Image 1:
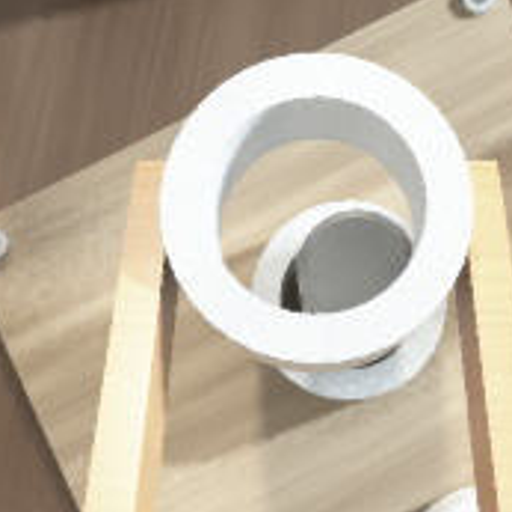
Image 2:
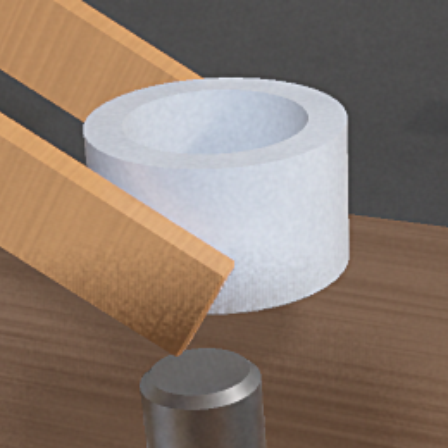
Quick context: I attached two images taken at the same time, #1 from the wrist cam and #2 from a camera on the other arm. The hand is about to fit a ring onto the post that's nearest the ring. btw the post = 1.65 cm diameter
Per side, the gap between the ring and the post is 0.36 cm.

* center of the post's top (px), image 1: [358, 268]
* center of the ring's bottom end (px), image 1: [316, 233]
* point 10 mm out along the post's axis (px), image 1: [360, 258]
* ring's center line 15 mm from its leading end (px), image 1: [316, 210]
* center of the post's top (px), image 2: [199, 371]
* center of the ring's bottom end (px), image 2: [222, 259]
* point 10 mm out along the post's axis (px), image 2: [193, 303]
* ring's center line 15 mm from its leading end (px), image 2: [216, 152]
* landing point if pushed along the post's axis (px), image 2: [230, 353]
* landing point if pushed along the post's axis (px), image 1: [316, 248]

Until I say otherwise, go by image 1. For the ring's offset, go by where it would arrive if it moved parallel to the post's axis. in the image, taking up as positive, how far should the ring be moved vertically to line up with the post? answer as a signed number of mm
-3 mm

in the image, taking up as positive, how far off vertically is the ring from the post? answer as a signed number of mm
+3 mm

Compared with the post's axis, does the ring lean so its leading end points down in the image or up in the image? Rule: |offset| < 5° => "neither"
neither

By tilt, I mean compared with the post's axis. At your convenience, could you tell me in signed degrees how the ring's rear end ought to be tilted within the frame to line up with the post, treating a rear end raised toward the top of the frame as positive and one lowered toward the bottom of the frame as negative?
-2°

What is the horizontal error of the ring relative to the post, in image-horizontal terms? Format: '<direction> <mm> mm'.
left 6 mm

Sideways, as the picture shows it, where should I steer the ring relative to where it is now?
Further right
